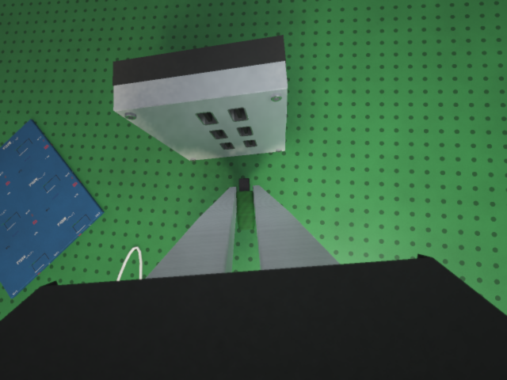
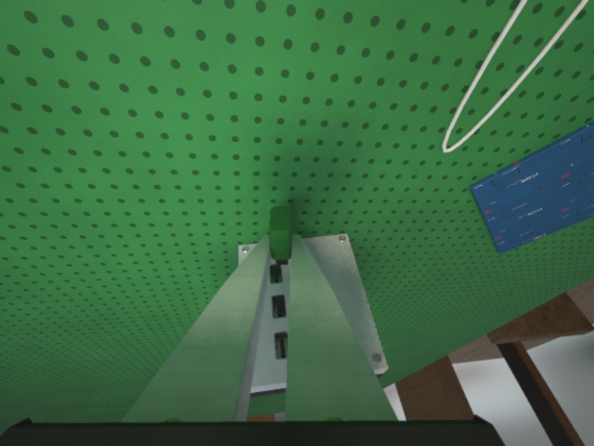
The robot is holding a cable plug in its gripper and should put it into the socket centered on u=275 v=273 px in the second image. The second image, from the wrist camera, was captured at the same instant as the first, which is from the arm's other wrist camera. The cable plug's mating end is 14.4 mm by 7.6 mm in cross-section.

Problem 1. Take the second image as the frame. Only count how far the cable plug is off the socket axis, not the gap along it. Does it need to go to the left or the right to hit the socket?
left
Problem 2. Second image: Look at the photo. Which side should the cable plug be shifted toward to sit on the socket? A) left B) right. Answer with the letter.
A
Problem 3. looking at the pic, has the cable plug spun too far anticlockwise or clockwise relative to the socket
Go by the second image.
clockwise
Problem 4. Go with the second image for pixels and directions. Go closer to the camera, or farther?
Farther.
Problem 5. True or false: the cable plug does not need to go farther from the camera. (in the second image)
False
